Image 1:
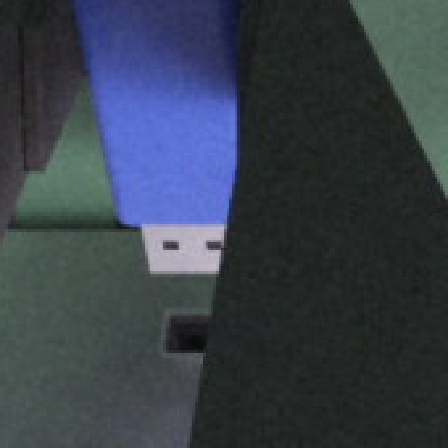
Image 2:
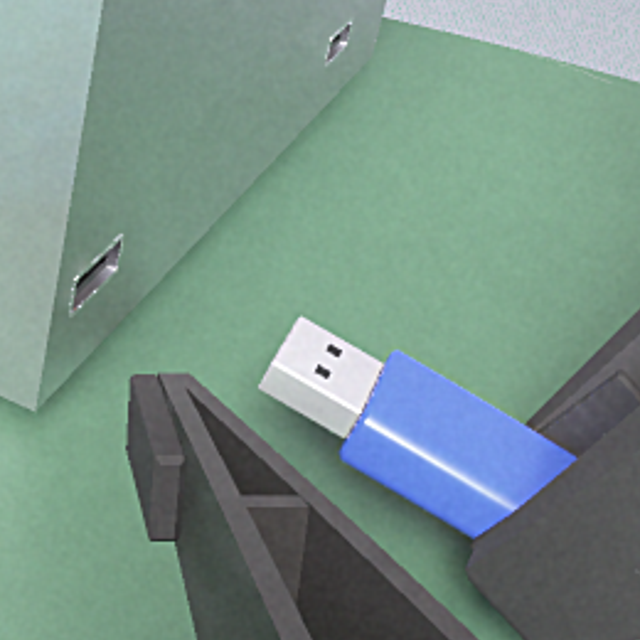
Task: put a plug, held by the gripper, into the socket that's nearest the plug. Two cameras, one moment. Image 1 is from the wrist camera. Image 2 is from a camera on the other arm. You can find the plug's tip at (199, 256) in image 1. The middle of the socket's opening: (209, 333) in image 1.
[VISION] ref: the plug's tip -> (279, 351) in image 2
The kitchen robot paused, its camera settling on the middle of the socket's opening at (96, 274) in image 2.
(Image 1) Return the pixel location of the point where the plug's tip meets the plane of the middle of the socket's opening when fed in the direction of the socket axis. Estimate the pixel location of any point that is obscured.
(209, 334)
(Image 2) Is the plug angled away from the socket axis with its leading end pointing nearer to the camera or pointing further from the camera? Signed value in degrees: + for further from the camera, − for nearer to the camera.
-8
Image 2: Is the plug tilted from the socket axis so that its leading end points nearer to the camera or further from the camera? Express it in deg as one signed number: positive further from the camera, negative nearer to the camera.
-8
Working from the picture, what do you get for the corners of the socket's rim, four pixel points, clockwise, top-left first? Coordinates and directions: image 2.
(76, 280), (121, 237), (115, 269), (71, 313)
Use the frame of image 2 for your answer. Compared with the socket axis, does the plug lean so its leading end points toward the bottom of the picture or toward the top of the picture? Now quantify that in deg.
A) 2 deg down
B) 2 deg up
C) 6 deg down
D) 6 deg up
D
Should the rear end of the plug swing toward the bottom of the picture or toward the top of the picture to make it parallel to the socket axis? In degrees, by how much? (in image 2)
up, 6 deg
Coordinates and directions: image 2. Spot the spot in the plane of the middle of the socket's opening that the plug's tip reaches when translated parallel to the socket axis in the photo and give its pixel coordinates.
(97, 274)
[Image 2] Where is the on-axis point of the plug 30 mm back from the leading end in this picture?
(494, 477)
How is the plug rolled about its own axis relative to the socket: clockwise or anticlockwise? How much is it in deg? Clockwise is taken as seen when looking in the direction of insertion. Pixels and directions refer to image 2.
clockwise, 2 deg
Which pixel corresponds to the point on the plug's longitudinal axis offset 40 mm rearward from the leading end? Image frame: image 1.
(164, 29)
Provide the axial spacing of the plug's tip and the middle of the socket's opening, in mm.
24.7 mm
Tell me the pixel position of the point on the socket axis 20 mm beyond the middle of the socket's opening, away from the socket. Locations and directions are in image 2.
(243, 336)
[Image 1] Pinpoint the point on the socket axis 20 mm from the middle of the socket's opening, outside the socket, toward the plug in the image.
(201, 272)
